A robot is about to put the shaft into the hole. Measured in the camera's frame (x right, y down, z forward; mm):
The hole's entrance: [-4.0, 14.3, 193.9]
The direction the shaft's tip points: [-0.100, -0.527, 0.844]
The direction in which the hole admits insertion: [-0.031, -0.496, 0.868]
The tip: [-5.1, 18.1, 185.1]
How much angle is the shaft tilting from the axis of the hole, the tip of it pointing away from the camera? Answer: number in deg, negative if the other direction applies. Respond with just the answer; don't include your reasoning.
-2.3

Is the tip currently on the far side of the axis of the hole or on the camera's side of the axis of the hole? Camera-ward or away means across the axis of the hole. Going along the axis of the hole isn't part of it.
Camera's side

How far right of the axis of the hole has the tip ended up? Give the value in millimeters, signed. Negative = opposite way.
-1.4

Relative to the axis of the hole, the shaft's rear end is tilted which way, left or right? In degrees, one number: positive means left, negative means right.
-4.0
